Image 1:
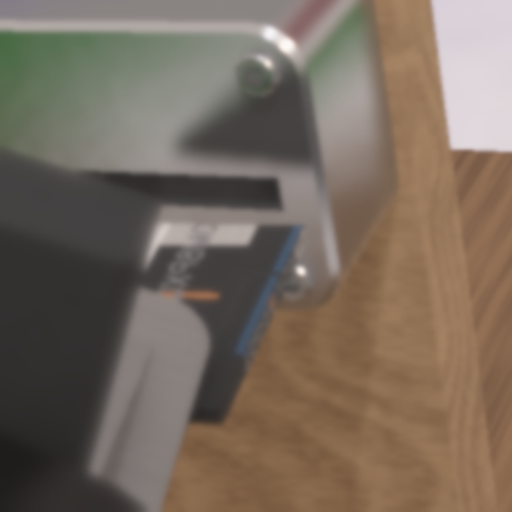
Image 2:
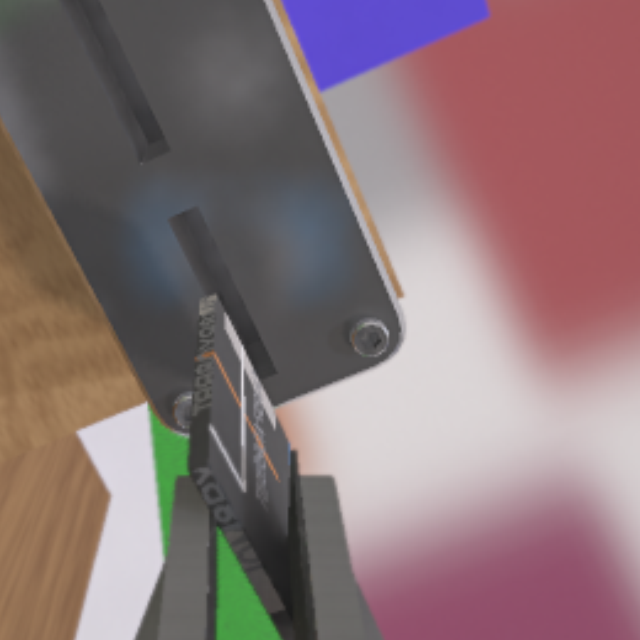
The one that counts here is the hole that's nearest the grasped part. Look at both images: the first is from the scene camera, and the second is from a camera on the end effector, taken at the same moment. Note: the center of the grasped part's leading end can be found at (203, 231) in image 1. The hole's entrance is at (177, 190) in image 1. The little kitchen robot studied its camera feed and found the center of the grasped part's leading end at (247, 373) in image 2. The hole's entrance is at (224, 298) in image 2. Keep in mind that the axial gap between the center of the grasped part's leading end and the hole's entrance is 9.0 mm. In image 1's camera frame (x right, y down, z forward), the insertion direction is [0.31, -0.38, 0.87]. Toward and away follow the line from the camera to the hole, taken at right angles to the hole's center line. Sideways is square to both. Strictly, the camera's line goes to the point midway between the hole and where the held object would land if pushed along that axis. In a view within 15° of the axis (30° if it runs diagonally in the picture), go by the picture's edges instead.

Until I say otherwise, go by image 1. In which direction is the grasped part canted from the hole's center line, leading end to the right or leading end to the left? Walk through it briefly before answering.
Leading end at (203, 231)
10 mm back along its center line: (175, 282)
If it were straight, that would be at (166, 277)
The difference has a component of 9.7 px to the right
At about 9.33 px/mm, that's 9.7 / 9.33 = 1.0 mm
Its rear end leans asin(1.0 / 10) = 6° that way, so its leading end points to the left
So: Left

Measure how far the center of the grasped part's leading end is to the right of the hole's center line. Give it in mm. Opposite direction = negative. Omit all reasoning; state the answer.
+5.2

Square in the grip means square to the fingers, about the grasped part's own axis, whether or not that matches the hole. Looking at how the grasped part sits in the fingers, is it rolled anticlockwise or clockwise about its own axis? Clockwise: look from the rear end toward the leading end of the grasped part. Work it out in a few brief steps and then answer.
Across its leading end, its midline runs from (103, 230) to (306, 232)
Square in the fingers, that would run from (103, 194) to (303, 268)
So it's rolled about 23° anticlockwise
So: Anticlockwise

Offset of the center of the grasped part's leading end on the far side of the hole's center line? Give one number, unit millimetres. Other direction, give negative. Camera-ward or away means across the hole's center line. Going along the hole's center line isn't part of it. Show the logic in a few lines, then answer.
Image 1: leading end at (203, 231), hole at (177, 190)
Image 2: leading end at (247, 373), hole at (224, 298)
Let g be the gap along the axis, d the offset away from image 1's camera, and s the offset to the right in image 1
s ≈ 5.2 mm
In image 1 it looks 1.6 mm out along the axis: 0.62 g + 0.78 d - 0.02 s = 1.6
In image 2 it looks 2.9 mm across the axis (right is positive): -0.95 d - 0.32 s = 2.9
Solving: g = 8.8 mm, d = -4.8 mm
So: -4.8
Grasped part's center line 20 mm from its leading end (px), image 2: (249, 478)
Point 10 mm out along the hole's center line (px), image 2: (223, 328)
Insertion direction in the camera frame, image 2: [0.00, -0.29, 0.96]
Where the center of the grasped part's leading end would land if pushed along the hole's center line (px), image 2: (245, 343)
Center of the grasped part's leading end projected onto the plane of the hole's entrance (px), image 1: (234, 192)
